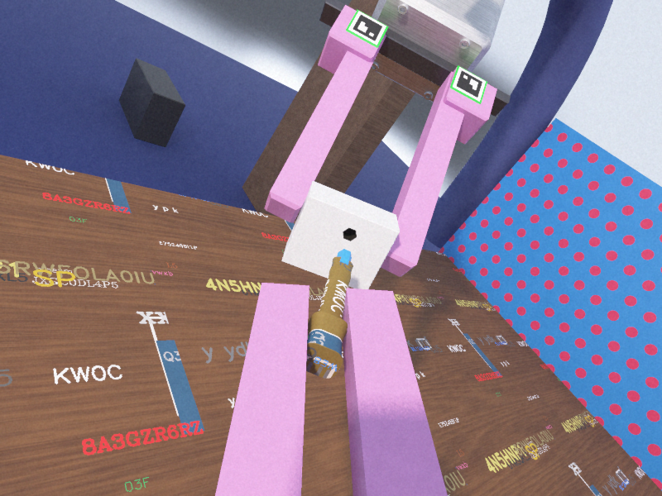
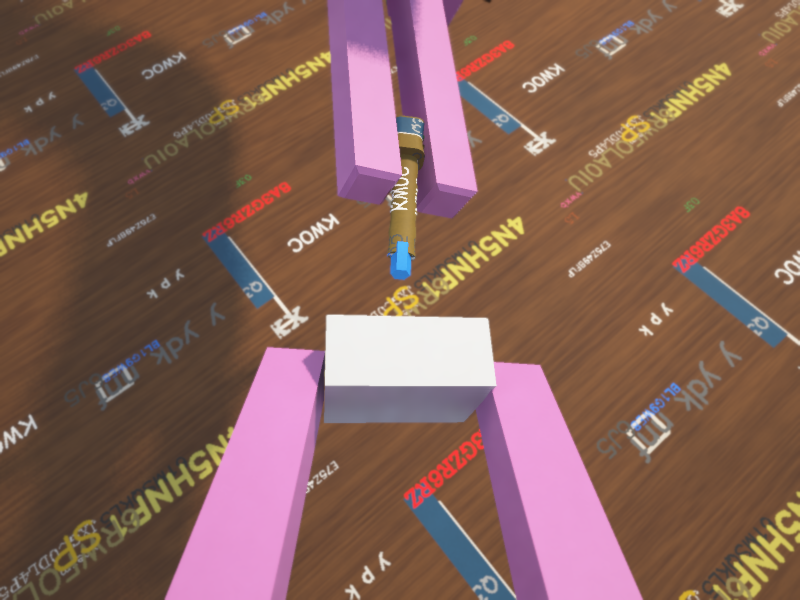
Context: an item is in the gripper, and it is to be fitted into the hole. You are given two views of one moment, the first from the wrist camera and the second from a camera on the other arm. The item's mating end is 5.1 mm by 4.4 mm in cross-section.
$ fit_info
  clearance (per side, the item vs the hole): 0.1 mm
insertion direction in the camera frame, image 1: [0.04, -0.47, 0.88]
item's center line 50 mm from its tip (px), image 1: [320, 355]
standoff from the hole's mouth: 15.6 mm
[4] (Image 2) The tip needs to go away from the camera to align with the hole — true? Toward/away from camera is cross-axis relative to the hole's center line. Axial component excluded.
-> no
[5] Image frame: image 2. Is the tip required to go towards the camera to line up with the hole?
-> yes
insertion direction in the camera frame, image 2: [0.04, 0.89, -0.46]
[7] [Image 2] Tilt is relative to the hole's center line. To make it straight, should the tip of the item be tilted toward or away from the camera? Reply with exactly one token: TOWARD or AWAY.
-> AWAY
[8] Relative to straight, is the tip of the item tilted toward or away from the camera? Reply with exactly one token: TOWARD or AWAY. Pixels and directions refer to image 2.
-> TOWARD
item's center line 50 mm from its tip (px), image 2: [407, 133]
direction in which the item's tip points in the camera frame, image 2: [-0.04, 0.86, -0.51]
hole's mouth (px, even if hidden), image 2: [397, 331]
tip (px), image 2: [400, 274]
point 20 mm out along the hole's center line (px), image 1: [349, 261]
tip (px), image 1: [344, 254]
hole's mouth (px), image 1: [349, 234]
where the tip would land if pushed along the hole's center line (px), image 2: [403, 332]
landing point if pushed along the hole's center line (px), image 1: [345, 234]
